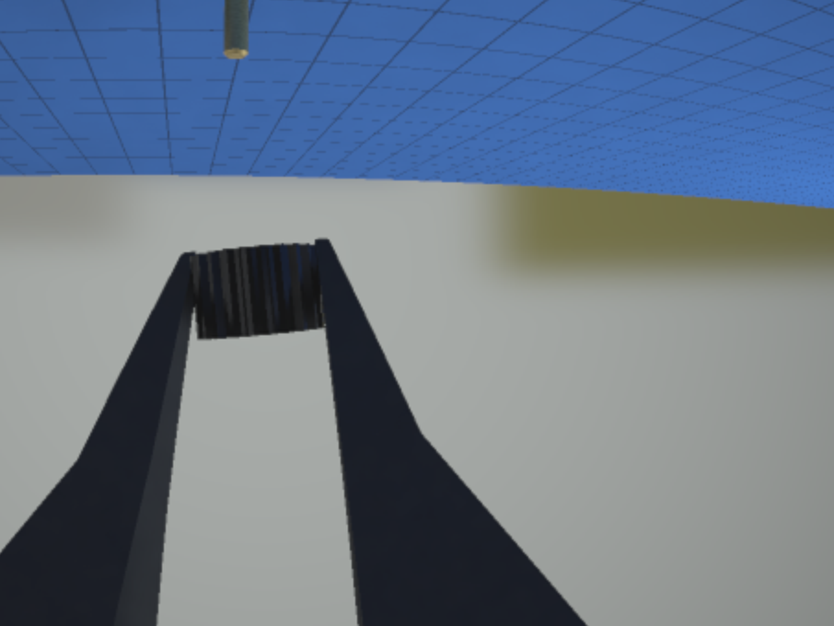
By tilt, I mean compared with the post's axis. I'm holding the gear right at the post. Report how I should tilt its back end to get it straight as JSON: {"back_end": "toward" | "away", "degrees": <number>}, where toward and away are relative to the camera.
{"back_end": "away", "degrees": 2}
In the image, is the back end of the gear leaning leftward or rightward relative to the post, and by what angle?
Rightward, 5°
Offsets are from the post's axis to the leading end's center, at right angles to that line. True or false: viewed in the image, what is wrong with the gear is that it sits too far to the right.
True
